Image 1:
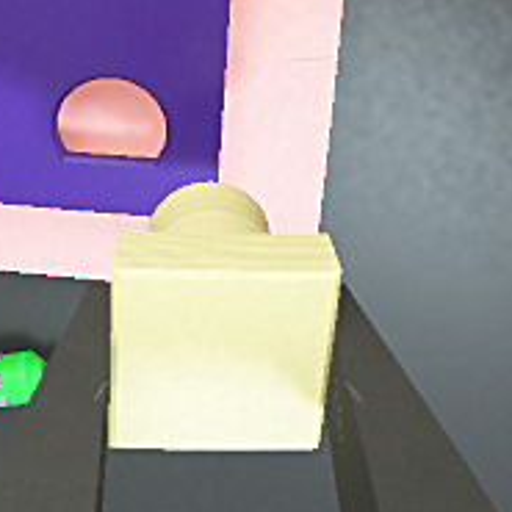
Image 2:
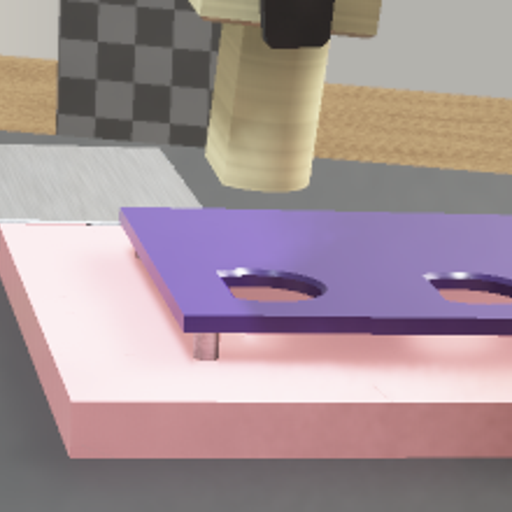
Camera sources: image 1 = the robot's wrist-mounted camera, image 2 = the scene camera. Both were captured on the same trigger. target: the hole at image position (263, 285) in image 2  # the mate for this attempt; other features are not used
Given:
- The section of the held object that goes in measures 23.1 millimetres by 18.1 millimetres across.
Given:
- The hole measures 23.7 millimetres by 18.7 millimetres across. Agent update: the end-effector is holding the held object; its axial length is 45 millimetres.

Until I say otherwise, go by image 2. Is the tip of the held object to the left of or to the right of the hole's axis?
left
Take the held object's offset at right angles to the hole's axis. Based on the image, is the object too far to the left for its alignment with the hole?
Yes
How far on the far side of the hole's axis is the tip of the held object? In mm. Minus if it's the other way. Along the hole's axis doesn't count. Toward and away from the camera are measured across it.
-23.4
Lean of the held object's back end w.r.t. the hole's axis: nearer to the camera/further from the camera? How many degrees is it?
nearer, 3 degrees
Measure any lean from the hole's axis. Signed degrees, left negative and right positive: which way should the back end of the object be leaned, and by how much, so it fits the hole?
-5°
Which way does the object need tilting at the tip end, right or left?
Right
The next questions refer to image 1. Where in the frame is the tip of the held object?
x=208, y=237
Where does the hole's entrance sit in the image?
x=110, y=132
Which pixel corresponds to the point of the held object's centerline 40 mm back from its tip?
x=219, y=350
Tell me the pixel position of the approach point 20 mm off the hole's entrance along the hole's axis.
x=97, y=173
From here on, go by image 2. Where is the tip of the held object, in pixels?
x=248, y=173
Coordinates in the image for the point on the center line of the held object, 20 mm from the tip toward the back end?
x=262, y=68
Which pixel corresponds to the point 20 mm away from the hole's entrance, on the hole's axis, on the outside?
x=268, y=185
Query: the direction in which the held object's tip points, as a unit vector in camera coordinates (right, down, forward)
[-0.16, 0.90, 0.40]
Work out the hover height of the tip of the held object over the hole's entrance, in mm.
27.2 mm
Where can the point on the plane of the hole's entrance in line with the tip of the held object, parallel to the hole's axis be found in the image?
x=240, y=313
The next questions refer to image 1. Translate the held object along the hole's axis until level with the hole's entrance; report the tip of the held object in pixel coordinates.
x=212, y=175
